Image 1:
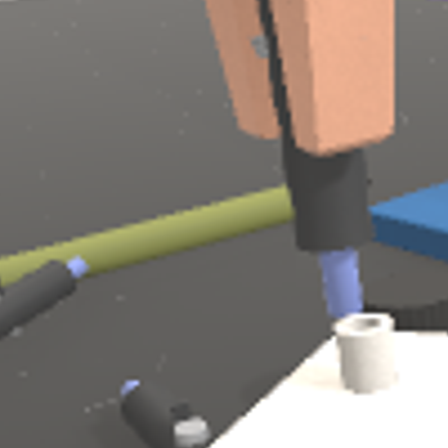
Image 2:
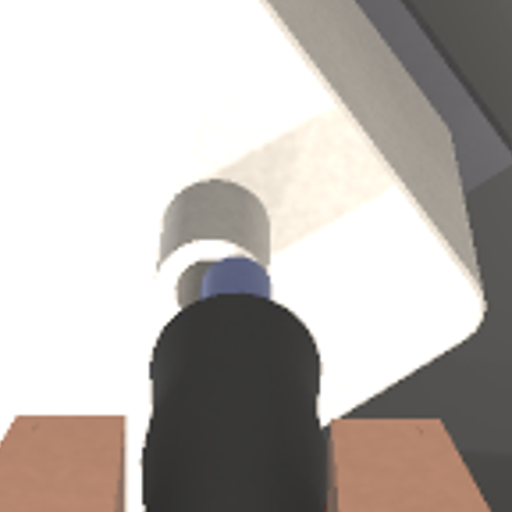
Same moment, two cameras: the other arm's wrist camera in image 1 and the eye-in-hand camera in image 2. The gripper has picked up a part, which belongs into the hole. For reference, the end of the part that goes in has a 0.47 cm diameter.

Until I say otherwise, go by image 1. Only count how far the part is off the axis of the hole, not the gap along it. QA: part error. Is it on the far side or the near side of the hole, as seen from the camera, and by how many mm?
Far side, 0.9 mm
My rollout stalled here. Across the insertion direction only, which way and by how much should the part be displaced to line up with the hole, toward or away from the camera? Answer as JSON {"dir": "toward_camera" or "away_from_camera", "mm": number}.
{"dir": "toward_camera", "mm": 0.9}
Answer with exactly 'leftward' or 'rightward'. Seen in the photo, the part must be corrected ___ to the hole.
rightward
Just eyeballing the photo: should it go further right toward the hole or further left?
It should go further right.
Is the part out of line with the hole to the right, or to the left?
left
